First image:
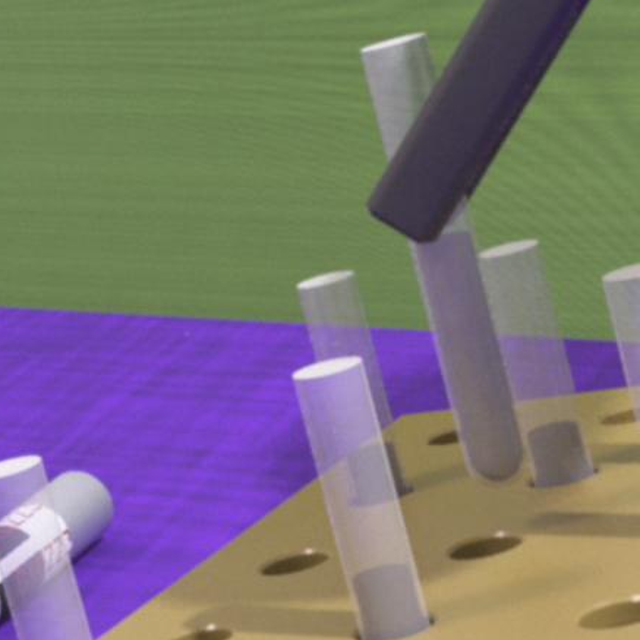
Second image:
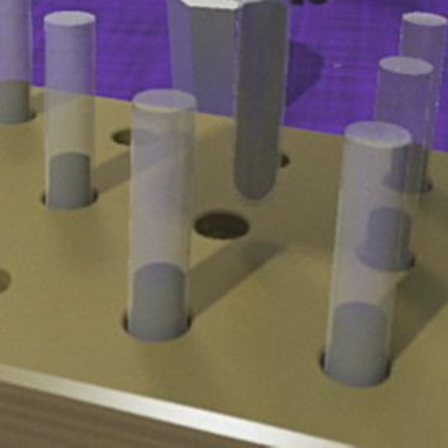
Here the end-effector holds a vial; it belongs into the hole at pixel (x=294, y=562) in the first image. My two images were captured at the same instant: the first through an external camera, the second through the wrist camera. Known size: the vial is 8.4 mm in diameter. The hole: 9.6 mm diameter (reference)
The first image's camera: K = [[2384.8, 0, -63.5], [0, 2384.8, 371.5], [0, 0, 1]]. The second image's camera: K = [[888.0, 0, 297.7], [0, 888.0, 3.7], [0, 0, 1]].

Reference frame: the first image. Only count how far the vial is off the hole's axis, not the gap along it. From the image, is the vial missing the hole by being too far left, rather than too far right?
No
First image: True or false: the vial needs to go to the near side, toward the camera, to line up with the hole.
False
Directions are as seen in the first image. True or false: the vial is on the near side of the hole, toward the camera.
True
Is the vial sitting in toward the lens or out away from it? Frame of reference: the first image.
in
